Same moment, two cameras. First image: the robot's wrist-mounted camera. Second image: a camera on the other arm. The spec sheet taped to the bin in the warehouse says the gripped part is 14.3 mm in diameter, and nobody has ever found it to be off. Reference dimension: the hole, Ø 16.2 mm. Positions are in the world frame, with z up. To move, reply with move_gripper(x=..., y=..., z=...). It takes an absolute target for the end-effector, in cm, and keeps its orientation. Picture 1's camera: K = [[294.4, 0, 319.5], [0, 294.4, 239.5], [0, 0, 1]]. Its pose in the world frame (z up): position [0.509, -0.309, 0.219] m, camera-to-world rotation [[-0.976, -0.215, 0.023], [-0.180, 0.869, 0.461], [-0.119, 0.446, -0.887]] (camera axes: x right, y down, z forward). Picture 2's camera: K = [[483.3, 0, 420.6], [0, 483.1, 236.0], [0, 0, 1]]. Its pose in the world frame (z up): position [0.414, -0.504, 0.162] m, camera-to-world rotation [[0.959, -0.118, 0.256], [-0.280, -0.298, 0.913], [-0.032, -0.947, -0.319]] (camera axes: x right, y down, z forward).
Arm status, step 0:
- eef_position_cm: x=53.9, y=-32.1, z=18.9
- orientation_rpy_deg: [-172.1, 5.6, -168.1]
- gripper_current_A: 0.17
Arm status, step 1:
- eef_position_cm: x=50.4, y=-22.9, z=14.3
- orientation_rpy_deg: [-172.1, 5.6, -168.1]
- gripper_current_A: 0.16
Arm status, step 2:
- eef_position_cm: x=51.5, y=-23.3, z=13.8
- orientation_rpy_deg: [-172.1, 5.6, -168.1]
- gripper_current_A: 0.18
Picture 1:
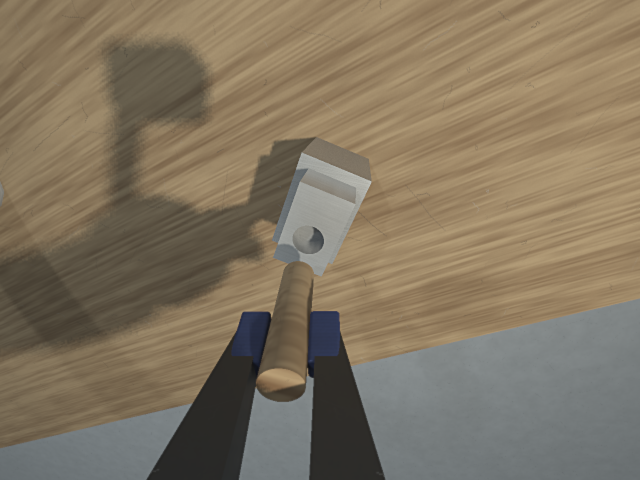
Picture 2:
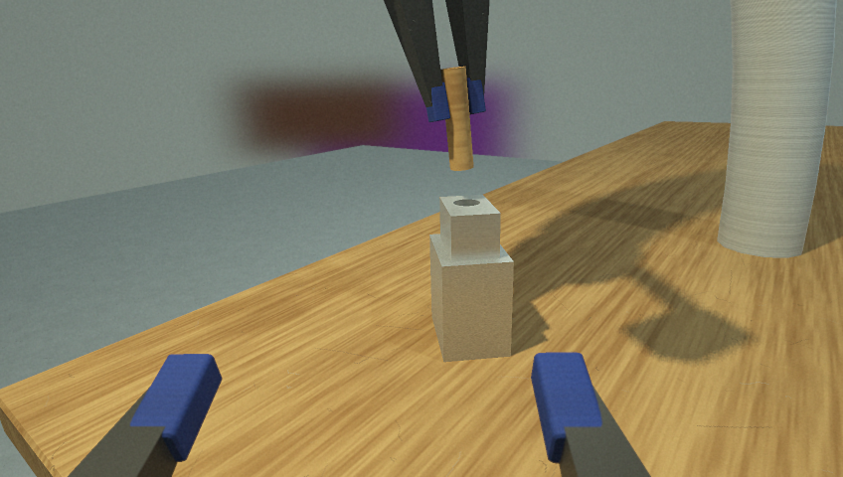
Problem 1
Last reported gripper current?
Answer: 0.18 A
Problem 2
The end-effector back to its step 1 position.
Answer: move_gripper(x=50.4, y=-22.9, z=14.3)
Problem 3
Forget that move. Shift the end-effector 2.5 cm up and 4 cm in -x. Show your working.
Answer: Now at x=51.5, y=-23.3, z=13.8
Move by x=-4.0, y=0.0, z=2.5
x: 51.5 - 4.0 = 47.5
y: -23.3 + 0.0 = -23.3
z: 13.8 + 2.5 = 16.3
=> move_gripper(x=47.5, y=-23.3, z=16.3)
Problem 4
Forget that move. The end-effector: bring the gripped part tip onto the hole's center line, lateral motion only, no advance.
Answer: move_gripper(x=51.5, y=-24.1, z=13.8)
